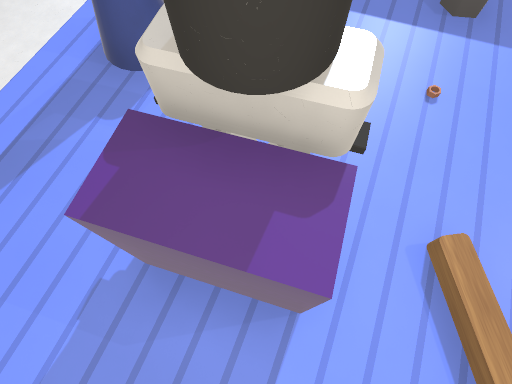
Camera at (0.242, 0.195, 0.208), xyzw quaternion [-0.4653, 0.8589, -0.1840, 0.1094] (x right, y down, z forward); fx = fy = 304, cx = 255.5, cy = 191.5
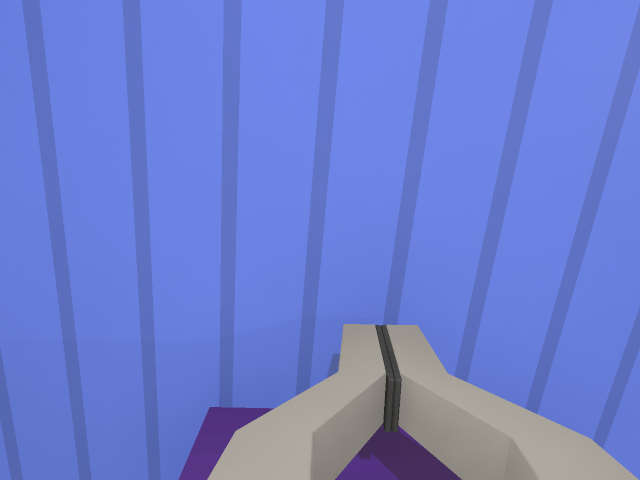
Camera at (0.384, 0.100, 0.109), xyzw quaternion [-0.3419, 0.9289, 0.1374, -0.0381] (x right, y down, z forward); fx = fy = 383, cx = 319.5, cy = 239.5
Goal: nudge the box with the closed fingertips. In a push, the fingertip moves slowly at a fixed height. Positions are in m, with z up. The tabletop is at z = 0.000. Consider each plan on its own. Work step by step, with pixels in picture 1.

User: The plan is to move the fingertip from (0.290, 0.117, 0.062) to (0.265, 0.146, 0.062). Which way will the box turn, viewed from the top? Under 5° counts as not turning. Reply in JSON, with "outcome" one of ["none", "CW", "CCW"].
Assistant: Center of mass: (226, 226)
Path: (333, 164) to (317, 229)
Looking along the push, its line passes 0.047 m left of the center of mass.
Pushing on the left turns it clockwise.
Answer: {"outcome": "CW"}

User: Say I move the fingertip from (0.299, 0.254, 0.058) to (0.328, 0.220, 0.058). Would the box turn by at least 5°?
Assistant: Center of mass: (226, 226)
Path: (91, 294) to (133, 210)
Looking along the push, its line passes 0.048 m left of the center of mass.
Pushing on the left turns it clockwise.
Answer: Yes.
